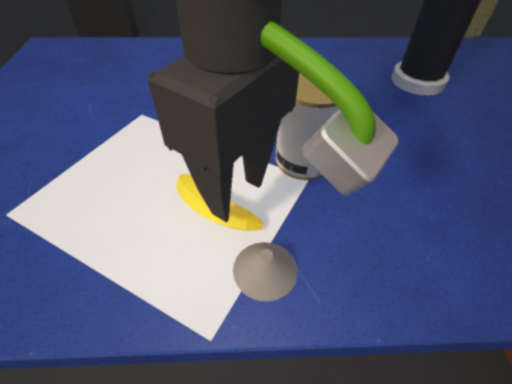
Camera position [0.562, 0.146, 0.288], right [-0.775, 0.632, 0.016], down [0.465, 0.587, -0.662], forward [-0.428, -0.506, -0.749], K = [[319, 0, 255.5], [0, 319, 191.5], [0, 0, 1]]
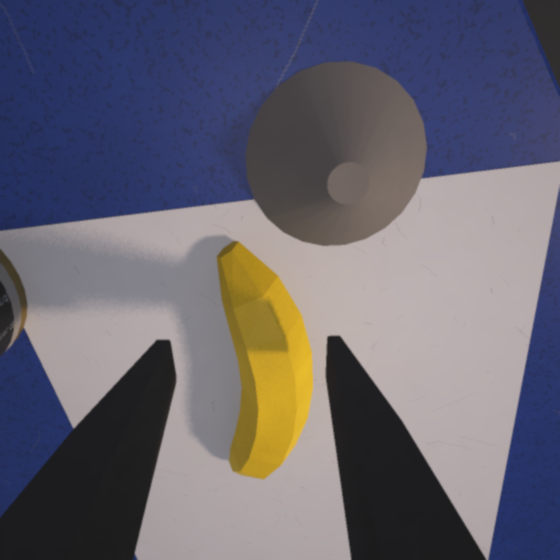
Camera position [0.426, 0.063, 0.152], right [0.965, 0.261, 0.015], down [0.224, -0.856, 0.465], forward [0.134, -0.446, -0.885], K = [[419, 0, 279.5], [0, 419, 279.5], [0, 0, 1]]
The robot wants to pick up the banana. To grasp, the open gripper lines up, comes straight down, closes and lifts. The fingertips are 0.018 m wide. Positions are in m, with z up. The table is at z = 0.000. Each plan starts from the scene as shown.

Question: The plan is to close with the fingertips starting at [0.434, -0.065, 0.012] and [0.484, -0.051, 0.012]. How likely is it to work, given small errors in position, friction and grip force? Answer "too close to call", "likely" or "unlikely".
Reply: too close to call

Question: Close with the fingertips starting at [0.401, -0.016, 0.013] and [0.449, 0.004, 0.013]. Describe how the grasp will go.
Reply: It slips out as the fingers close.
